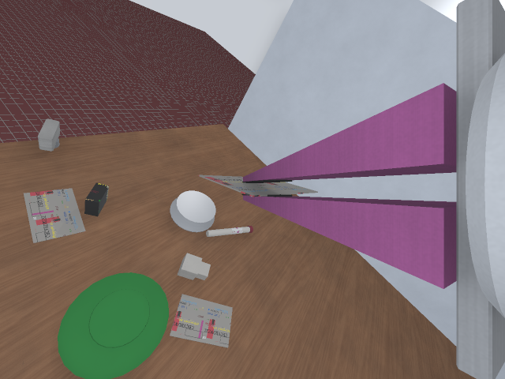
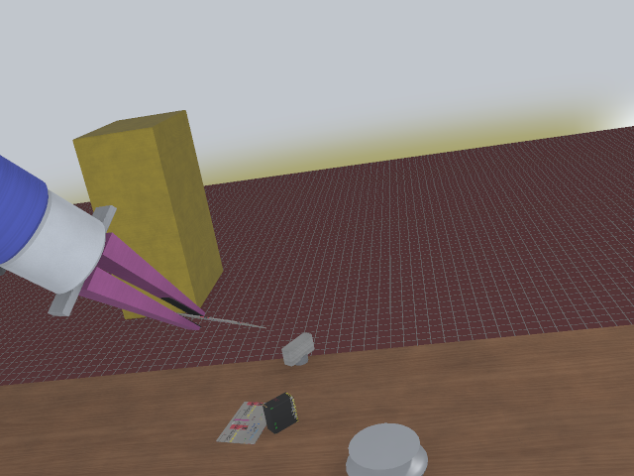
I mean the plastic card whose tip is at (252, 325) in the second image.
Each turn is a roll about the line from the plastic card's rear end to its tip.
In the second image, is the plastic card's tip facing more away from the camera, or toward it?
Toward

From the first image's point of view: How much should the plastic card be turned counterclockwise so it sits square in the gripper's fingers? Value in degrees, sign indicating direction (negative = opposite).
+15
